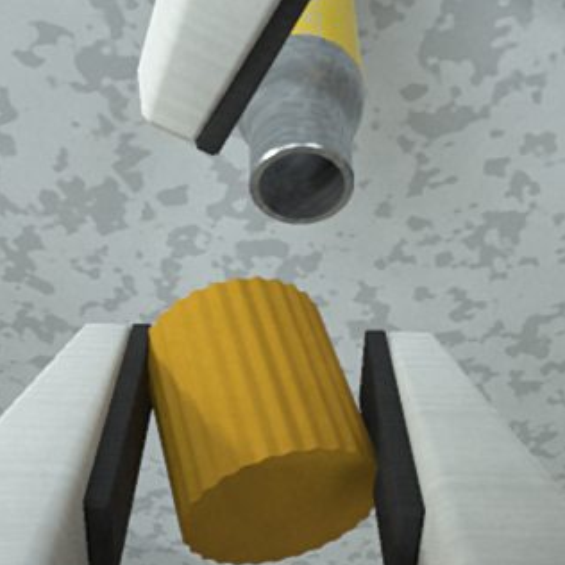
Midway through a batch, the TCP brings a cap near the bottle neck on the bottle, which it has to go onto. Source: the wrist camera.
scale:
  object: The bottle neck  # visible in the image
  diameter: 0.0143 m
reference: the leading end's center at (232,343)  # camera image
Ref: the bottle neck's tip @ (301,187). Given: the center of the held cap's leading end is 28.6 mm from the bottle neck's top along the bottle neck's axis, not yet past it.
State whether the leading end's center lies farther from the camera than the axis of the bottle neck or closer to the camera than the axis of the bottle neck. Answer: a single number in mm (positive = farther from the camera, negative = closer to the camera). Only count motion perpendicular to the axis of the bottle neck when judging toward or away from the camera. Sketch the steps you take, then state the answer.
Leading end at (232,343), bottle neck at (301,187)
Gap along the axis ≈ 28.6 mm
Pushed straight on, it lands at (237,179)
Its miss has a component of 7.8 px closer to the camera
Scale that way ≈ 5.74 px/mm
Offset = 7.8 / 5.74 = 1.4 mm
Answer: -1.4

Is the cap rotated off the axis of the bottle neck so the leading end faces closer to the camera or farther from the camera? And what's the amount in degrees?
0°

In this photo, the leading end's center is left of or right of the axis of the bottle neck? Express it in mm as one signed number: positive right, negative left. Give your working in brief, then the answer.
Leading end at (232,343), bottle neck at (301,187)
Gap along the axis ≈ 28.6 mm
Pushed straight on, it lands at (237,179)
Its miss has a component of 64.2 px left
Scale that way ≈ 7.41 px/mm
Offset = 64.2 / 7.41 = 8.7 mm
Answer: -8.7

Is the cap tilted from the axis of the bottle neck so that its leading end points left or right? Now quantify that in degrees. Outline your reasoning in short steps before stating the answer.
Leading end at (232,343)
20 mm back along its center line: (278,489)
If it were straight, that would be at (228,495)
The difference has a component of 49.8 px right
At about 9.95 px/mm, that's 49.8 / 9.95 = 5.0 mm
Its back end leans asin(5.0 / 20) = 14° that way, so its leading end points left
Answer: Left, 14°

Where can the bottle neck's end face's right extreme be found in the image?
(354,186)

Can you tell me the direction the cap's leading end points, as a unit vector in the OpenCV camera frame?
[-0.24, -0.74, 0.63]

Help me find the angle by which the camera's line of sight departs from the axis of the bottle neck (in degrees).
40°
